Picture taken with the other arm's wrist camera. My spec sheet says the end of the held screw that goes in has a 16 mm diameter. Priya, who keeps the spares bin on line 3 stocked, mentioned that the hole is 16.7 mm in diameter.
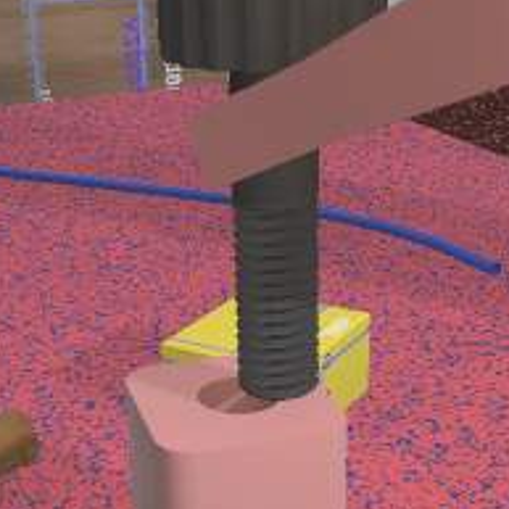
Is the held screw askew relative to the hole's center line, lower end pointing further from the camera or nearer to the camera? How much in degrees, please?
1° further
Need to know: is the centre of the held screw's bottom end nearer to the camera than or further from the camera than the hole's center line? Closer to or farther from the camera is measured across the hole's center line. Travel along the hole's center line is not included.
Nearer
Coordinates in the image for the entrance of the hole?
(239, 394)
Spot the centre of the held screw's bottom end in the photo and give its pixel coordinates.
(278, 383)
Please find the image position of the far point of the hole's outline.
(239, 377)
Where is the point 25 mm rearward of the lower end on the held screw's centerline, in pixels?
(276, 261)
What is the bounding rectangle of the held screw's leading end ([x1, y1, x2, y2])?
[240, 366, 316, 400]
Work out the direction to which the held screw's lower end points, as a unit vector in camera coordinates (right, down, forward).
[0.06, 0.91, 0.41]
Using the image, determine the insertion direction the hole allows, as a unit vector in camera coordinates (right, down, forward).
[0.04, 0.92, 0.39]
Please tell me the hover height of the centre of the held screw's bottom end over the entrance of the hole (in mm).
5.0
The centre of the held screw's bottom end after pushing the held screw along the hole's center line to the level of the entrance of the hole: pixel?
(278, 406)
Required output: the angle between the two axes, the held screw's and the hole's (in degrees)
1
